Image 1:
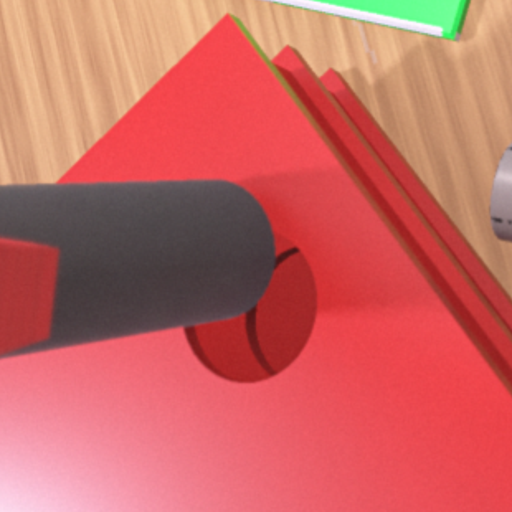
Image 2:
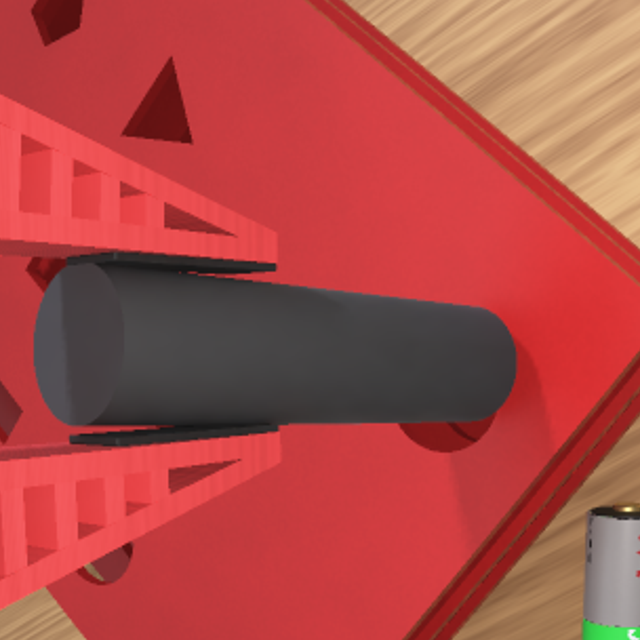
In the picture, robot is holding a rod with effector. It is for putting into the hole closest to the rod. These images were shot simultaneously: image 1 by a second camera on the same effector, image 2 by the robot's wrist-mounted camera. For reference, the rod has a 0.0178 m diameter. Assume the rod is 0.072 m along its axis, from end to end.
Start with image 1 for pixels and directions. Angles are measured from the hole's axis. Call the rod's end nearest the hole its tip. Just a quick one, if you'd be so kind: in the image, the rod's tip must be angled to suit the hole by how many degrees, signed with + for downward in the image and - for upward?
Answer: +11°
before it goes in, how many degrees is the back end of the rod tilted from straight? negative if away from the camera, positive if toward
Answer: -2°
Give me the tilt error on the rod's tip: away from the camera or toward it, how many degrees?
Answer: Toward the camera, 2°
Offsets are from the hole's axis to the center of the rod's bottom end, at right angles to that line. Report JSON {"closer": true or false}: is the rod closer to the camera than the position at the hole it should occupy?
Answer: {"closer": false}
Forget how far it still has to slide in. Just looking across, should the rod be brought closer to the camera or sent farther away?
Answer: closer
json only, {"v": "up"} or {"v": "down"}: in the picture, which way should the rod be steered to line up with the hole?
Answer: {"v": "down"}
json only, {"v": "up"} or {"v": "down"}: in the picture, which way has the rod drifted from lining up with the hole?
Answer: {"v": "up"}
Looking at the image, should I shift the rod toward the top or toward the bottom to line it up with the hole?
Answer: Shift it toward the bottom of the image.
